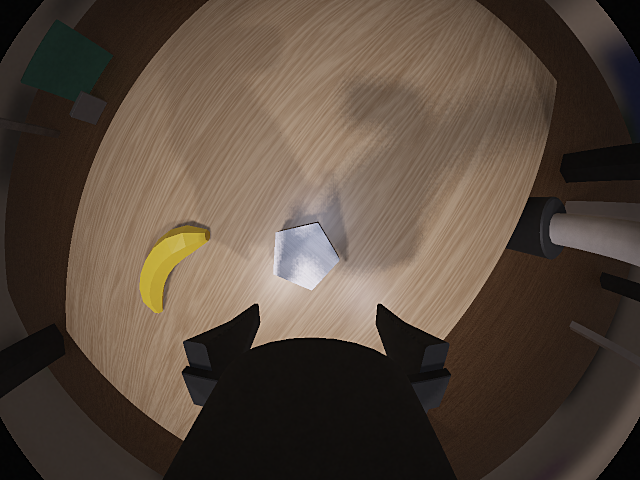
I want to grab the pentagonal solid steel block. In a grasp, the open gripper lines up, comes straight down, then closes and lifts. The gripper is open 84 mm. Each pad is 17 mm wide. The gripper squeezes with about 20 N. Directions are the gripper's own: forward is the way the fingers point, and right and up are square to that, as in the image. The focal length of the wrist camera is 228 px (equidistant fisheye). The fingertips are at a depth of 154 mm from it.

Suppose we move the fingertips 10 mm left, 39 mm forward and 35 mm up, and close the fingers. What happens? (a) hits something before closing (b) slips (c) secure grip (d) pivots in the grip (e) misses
e

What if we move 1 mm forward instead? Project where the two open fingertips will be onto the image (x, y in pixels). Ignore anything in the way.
[259, 313] and [376, 313]

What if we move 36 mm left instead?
[215, 310] and [326, 315]

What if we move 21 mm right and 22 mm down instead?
[290, 340] and [400, 337]

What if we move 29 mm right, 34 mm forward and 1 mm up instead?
[303, 296] and [399, 294]

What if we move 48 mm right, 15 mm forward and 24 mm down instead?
[325, 333] and [423, 327]

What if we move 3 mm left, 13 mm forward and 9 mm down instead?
[260, 316] and [367, 317]

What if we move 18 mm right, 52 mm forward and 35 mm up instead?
[291, 253] and [383, 253]

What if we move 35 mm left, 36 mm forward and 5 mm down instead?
[233, 299] and [326, 302]
